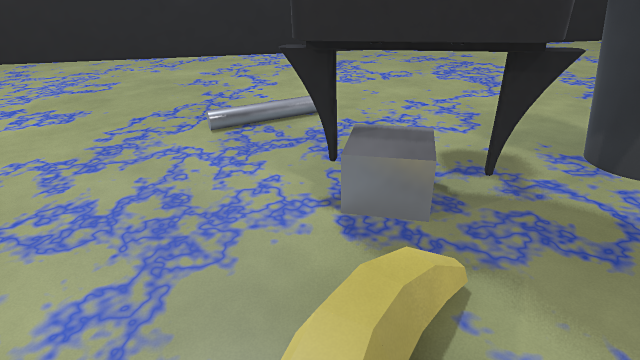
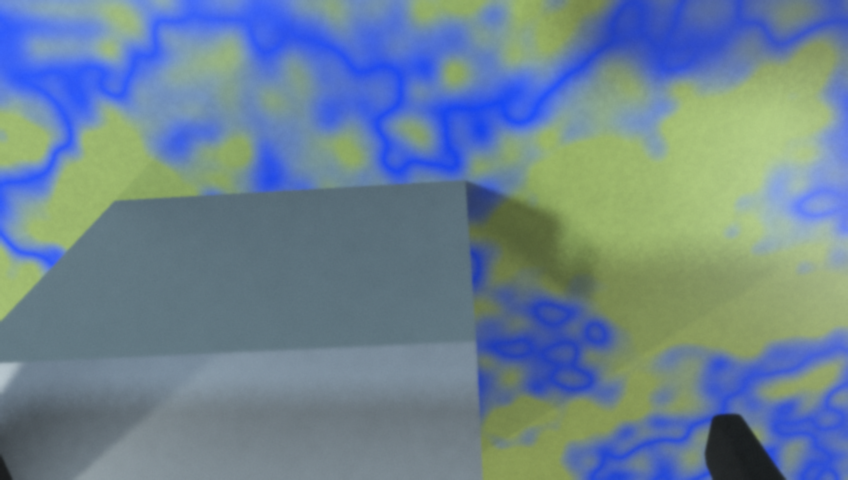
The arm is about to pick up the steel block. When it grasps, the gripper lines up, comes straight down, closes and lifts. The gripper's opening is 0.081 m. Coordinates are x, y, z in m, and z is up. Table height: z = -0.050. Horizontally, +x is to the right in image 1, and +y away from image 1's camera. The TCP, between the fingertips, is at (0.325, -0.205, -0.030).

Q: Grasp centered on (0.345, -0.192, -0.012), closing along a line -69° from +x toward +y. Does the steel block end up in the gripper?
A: No.
